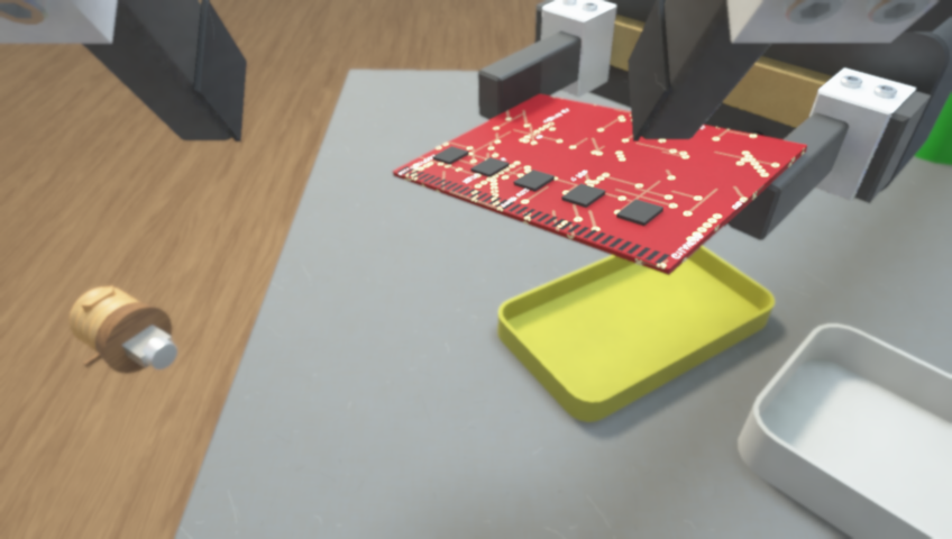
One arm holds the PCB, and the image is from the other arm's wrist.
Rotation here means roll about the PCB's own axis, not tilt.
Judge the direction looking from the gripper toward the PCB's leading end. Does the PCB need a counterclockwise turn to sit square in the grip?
Yes
